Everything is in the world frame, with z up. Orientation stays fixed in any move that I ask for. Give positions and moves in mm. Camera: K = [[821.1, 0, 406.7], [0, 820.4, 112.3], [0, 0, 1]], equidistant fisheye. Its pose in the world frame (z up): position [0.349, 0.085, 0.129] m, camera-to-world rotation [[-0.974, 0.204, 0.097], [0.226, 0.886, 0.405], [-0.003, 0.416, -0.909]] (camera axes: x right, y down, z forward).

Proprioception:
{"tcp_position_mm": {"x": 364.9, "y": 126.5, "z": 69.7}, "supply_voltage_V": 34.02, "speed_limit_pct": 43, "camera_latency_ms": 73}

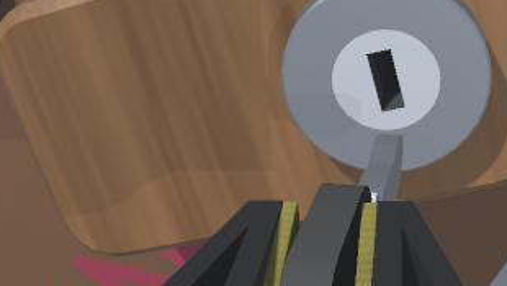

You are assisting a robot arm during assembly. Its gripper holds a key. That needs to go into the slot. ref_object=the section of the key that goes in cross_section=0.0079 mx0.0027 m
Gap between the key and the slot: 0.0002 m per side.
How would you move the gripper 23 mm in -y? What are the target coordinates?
{"x": 364.9, "y": 103.5, "z": 69.7}
